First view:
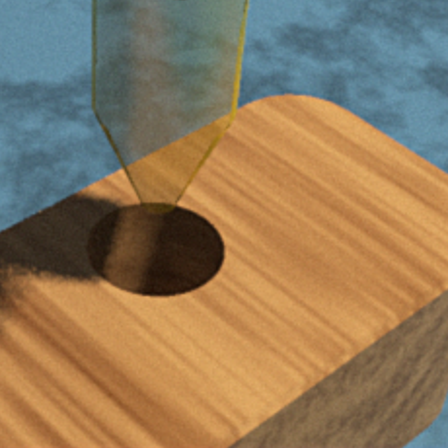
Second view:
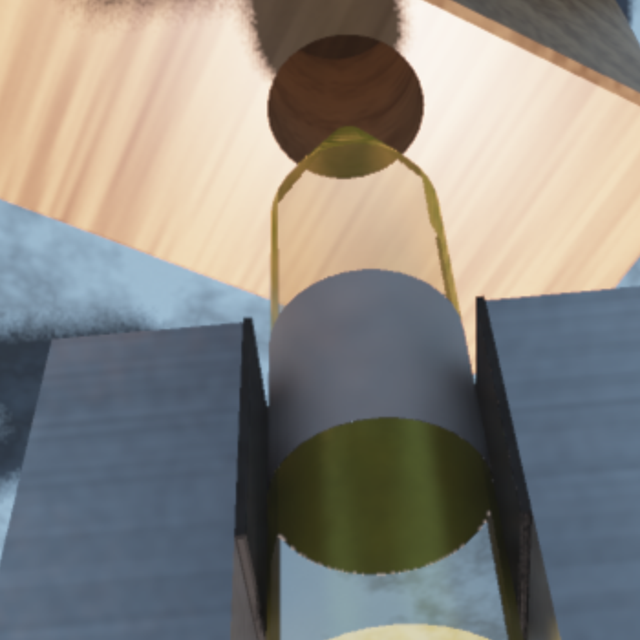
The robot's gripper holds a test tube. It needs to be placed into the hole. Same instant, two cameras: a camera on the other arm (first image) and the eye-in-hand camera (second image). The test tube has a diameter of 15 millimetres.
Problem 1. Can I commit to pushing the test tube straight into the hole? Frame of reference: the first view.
Yes. It's lined up and straight, so push it straight in.

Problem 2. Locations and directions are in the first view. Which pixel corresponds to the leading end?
(158, 202)

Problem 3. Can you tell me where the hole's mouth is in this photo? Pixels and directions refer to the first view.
(155, 247)

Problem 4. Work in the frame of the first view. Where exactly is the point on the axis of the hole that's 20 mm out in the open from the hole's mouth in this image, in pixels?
(164, 105)

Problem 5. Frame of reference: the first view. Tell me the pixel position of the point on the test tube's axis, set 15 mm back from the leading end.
(164, 90)

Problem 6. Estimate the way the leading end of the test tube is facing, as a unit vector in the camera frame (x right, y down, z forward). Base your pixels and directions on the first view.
[-0.07, 0.71, 0.70]

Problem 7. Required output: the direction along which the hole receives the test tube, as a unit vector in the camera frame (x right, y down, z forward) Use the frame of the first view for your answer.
[-0.07, 0.71, 0.70]

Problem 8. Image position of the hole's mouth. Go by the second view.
(345, 109)

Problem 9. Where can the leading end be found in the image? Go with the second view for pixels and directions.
(348, 143)

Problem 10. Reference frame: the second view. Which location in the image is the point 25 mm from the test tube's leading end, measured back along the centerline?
(362, 297)

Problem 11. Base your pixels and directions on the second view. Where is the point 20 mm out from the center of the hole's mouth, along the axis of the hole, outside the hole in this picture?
(355, 217)

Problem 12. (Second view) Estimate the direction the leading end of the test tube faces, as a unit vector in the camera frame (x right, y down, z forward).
[-0.04, -0.66, 0.75]

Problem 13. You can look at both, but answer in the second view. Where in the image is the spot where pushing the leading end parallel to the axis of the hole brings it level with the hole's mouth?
(345, 109)

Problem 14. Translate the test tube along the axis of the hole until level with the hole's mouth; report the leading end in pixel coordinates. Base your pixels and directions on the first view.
(155, 247)

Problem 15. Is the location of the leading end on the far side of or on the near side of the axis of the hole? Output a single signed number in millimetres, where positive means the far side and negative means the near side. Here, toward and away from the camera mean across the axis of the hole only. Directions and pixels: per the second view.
0.0

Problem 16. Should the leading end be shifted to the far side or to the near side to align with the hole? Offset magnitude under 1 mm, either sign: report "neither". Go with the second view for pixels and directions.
neither
